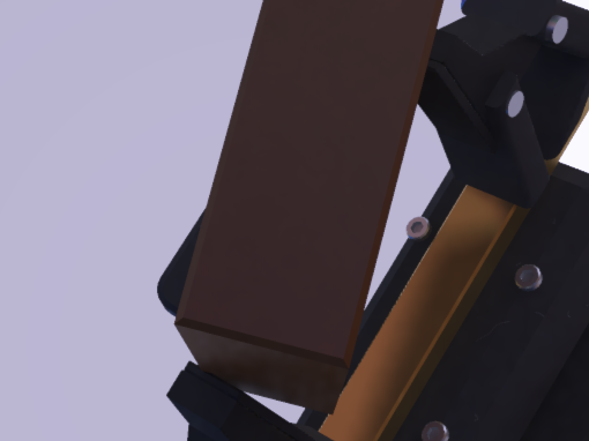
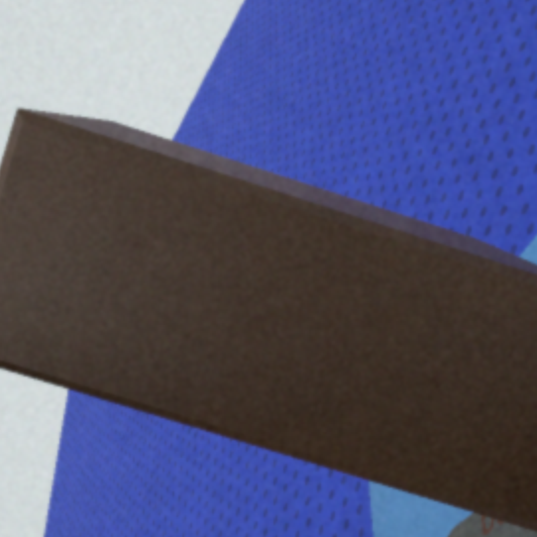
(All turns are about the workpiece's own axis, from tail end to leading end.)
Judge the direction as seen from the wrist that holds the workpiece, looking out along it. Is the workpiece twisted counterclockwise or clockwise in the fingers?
clockwise
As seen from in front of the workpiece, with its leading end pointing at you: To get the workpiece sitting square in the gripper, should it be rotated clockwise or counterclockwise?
clockwise
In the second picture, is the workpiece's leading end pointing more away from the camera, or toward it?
away
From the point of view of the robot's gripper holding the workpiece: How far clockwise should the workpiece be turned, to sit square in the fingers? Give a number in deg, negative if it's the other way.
-16
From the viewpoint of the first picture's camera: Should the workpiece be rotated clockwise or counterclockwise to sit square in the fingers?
clockwise
